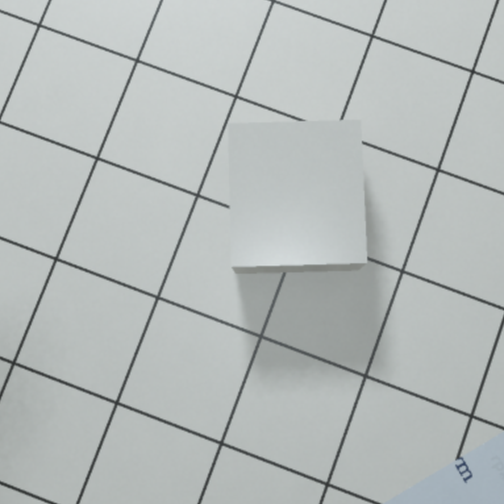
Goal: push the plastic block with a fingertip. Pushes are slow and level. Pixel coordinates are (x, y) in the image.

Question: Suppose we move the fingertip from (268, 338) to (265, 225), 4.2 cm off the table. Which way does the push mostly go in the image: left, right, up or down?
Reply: up

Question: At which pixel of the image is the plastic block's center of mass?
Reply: (295, 199)

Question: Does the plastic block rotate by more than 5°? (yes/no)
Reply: yes
